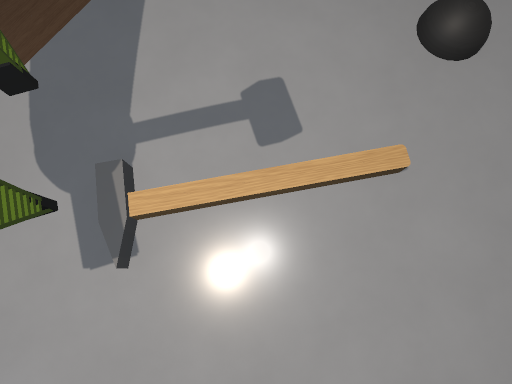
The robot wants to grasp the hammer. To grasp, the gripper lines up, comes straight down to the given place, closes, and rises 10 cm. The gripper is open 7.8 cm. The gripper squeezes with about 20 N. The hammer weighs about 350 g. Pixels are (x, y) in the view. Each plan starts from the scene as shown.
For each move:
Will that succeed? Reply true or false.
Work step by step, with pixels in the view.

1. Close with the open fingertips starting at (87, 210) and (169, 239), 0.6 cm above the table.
Way in: clear.
The fingers overlap it by 1.7 cm from their tips.
Width at the pads: 3.0 cm
Once gripped, the pads press on it about 10° from head-on.
Weight: about 350 g
Center of mass: (141, 201), 2.4 cm horizontally from the middle of where it's gripped
The pads can hold that.
Answer: true

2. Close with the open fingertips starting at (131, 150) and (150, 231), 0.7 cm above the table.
Way in: clear.
The fingers overlap it by 1.6 cm from their tips.
Width at the pads: 5.1 cm
Once gripped, the pads press on it about 5° from head-on.
Weight: about 350 g
Center of mass: (141, 201), 1.1 cm horizontally from the middle of where it's gripped
The pads can hold that.
Answer: true

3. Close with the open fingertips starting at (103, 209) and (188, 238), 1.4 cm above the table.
Way in: a finger hits the hammer at (101, 197).
Answer: false

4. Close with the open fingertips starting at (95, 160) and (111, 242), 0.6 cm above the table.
Way in: a finger hits the hammer at (114, 244).
Answer: false

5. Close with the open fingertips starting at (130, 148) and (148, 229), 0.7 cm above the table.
Way in: clear.
The fingers overlap it by 1.6 cm from their tips.
Width at the pads: 5.2 cm
Once gripped, the pads press on it about 5° from head-on.
Weight: about 350 g
Center of mass: (141, 201), 1.1 cm horizontally from the middle of where it's gripped
The pads can hold that.
Answer: true
